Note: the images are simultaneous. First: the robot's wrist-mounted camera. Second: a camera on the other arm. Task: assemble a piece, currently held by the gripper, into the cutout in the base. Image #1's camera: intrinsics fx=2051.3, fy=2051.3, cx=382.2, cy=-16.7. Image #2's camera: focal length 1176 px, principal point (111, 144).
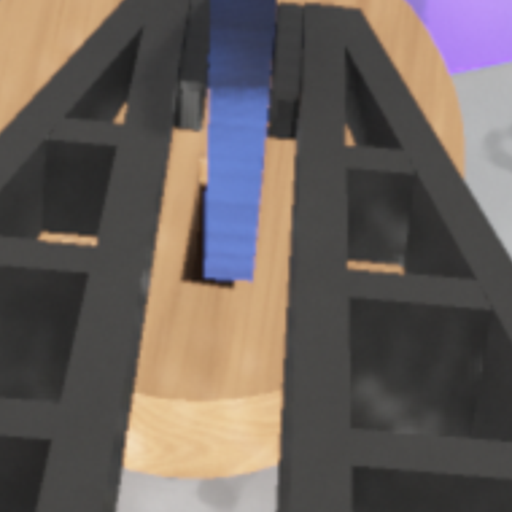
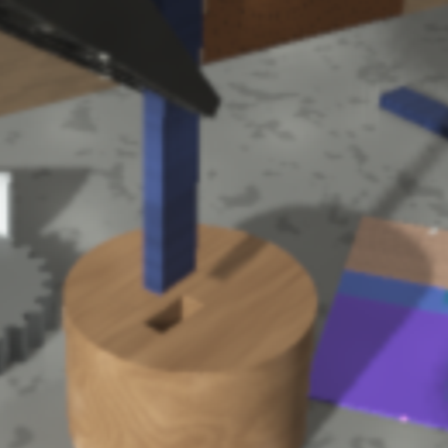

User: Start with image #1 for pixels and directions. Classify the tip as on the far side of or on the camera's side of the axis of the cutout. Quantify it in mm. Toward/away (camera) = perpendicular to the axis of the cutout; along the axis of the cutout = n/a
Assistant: camera's side, 3.6 mm

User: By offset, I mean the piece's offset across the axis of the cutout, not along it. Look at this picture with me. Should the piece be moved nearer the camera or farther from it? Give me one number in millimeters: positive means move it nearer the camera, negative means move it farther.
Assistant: -3.6 mm

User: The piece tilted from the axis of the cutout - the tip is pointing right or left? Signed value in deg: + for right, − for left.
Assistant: 1

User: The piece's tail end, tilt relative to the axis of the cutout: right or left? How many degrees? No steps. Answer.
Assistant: left, 1 degree

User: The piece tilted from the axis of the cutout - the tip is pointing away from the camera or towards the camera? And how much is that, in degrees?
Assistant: towards, 1 degree

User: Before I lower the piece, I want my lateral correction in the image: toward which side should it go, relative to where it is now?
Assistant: The left.

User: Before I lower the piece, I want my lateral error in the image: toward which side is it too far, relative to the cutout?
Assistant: The right.

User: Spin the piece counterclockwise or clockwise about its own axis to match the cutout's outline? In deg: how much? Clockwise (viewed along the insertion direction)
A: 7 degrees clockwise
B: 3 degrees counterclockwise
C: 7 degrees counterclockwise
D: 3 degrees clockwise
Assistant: D

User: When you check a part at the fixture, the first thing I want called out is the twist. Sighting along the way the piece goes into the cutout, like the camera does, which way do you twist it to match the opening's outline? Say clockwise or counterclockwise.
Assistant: clockwise
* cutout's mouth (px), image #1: (216, 223)
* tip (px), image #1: (234, 219)
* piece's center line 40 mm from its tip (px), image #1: (244, 48)
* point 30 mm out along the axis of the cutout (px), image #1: (224, 116)
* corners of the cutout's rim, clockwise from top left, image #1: (200, 161), (252, 169), (233, 287), (180, 279)
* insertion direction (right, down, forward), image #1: [-0.10, 0.43, 0.90]
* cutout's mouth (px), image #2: (172, 314)
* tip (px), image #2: (170, 278)
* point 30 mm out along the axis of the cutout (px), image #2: (174, 195)
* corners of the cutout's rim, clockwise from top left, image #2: (142, 322), (182, 295), (201, 305), (162, 333)
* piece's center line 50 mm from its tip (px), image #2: (173, 57)
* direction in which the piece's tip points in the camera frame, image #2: [0.01, 0.89, 0.45]
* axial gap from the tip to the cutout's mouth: 12.0 mm
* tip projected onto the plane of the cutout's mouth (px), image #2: (169, 325)
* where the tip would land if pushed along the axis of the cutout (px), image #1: (231, 257)

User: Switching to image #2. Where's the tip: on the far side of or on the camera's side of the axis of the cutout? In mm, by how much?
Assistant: camera's side, 4.0 mm

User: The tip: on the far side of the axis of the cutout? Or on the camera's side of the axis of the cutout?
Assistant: camera's side

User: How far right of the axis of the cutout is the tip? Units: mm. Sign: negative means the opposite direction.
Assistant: -0.6

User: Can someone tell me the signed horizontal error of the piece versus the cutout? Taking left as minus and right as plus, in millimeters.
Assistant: -0.6 mm
